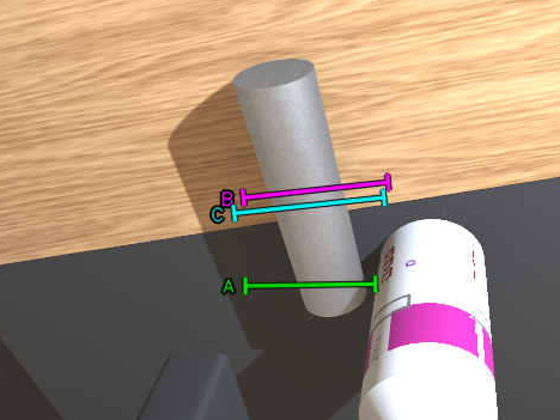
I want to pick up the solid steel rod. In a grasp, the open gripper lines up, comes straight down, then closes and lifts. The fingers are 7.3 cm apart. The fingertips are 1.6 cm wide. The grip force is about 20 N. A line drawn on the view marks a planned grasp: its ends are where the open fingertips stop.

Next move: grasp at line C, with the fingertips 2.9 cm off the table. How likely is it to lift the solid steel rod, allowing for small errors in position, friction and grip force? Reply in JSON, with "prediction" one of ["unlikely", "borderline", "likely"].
{"prediction": "unlikely"}
